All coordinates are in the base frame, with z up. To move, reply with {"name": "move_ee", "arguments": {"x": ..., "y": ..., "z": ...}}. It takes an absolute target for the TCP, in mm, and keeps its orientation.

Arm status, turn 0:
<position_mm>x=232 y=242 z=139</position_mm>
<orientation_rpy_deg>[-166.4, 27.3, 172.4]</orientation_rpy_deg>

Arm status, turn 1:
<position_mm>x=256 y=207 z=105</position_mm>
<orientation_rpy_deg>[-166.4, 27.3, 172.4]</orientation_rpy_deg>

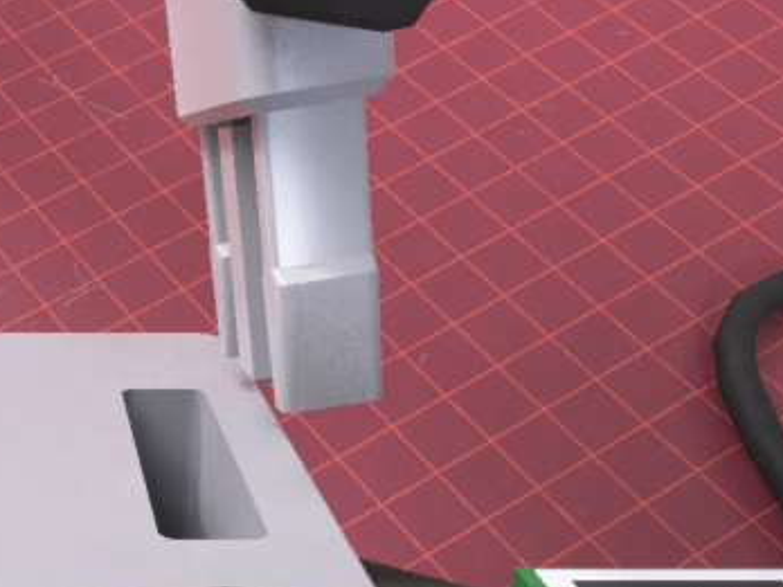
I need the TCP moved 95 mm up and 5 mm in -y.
{"name": "move_ee", "arguments": {"x": 256, "y": 202, "z": 200}}
